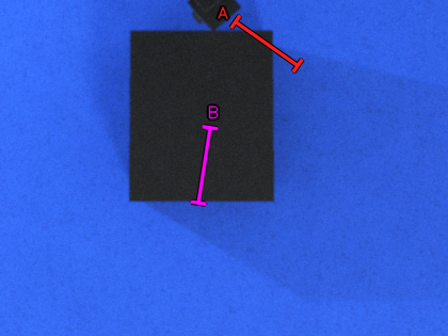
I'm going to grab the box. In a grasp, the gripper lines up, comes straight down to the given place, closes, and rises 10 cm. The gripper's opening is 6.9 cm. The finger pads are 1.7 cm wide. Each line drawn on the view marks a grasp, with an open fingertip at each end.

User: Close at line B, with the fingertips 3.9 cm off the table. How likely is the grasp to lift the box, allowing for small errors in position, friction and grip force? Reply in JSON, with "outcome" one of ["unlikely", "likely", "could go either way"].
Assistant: {"outcome": "unlikely"}
